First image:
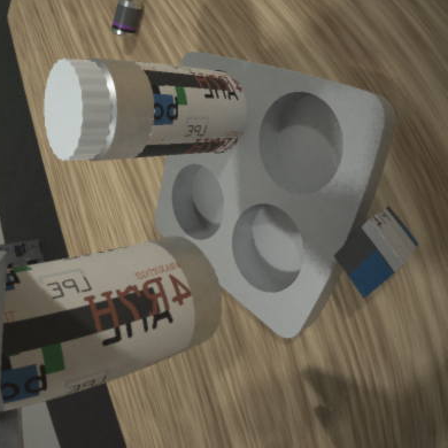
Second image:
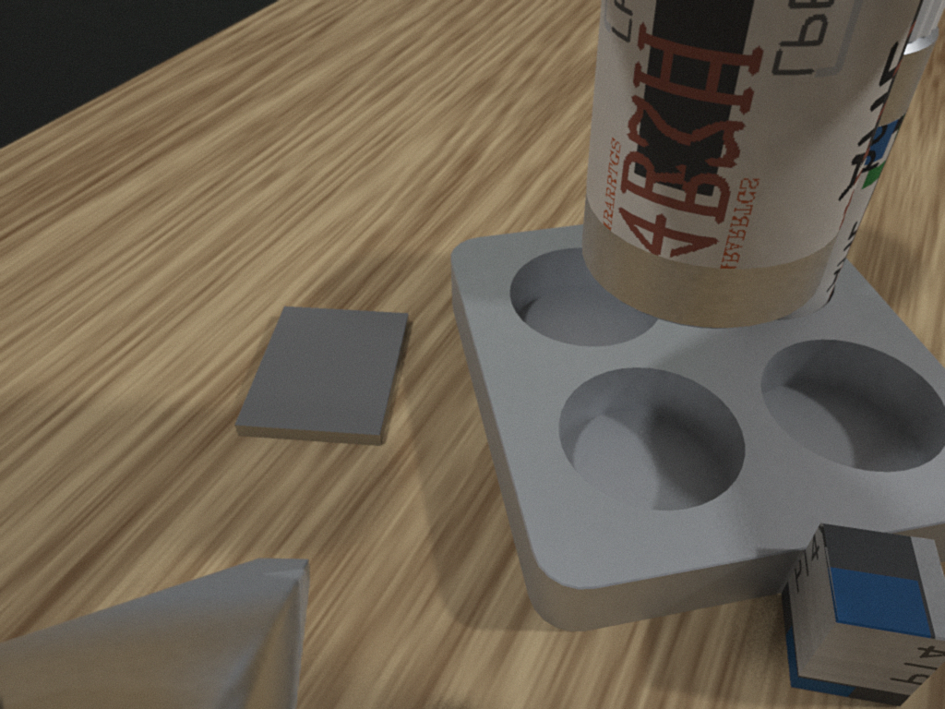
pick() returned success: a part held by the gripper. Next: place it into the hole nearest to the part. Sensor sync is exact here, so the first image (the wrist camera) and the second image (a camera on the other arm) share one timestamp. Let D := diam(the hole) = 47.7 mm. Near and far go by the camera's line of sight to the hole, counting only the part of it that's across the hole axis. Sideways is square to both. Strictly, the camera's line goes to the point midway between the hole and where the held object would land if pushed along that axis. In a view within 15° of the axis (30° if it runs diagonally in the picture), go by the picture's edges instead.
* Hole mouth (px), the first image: [265, 249]
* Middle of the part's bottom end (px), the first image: [185, 289]
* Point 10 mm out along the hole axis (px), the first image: [253, 253]
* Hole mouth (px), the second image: [650, 432]
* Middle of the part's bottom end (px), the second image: [697, 258]
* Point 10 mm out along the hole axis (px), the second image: [656, 407]
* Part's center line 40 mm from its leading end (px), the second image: [739, 60]
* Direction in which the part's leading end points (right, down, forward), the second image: [0.03, 0.72, 0.69]
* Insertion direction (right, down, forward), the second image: [0.01, 0.71, 0.70]
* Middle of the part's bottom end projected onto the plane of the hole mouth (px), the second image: [651, 447]
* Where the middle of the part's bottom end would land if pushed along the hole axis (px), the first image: [270, 255]
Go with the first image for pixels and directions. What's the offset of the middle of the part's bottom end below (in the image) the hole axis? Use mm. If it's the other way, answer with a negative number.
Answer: 4
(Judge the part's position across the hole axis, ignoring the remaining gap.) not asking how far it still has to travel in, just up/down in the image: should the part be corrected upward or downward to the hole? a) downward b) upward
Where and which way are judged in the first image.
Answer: b
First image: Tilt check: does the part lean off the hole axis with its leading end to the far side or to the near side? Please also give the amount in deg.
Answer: Near side, 1°
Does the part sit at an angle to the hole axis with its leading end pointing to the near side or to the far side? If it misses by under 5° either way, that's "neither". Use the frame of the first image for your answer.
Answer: neither
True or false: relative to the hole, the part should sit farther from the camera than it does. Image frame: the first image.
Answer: True
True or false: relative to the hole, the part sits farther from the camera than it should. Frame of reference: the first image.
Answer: False
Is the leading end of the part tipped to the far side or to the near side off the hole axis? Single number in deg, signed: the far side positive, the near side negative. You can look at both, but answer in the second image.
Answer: 0
